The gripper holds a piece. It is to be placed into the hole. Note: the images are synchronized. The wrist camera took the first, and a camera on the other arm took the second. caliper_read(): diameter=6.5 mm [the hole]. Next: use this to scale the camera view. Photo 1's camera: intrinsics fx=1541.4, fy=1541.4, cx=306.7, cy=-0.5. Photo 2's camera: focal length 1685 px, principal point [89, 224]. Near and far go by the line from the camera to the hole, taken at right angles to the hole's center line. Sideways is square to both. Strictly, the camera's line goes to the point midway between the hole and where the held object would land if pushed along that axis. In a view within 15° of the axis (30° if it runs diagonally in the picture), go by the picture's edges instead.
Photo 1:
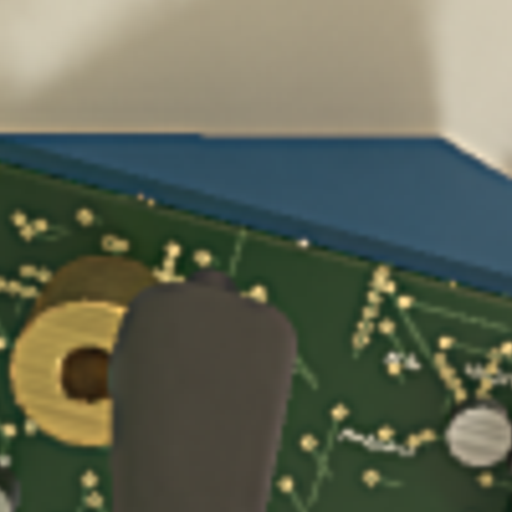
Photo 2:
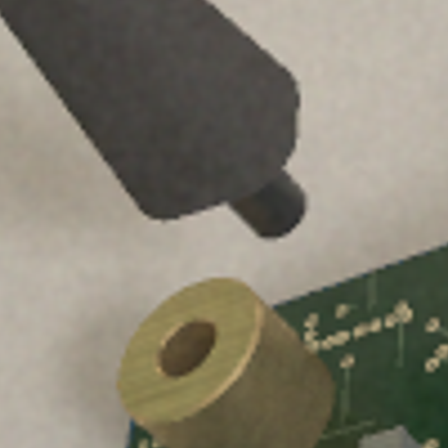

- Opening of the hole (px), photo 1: [89, 376]
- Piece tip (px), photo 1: [208, 294]
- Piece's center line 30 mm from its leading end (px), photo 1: [192, 479]
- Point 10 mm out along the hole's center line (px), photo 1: [73, 423]
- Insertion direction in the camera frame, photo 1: [0.02, -0.22, 0.98]
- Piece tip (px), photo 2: [279, 213]
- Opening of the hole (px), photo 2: [185, 346]
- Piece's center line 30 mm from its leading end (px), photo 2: [102, 17]
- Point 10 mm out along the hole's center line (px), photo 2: [121, 284]
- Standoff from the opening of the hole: 0 mm
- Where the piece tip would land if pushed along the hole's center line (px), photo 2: [282, 216]
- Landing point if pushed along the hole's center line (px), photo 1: [208, 293]
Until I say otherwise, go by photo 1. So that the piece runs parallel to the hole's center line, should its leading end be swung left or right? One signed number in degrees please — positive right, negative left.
4
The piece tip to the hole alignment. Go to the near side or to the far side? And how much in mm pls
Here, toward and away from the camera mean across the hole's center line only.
Far side, 12 mm
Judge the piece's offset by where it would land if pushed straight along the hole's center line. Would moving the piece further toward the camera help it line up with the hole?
No
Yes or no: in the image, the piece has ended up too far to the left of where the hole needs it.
No
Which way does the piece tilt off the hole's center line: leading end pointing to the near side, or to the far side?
Near side
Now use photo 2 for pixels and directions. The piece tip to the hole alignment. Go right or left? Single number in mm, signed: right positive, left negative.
-15
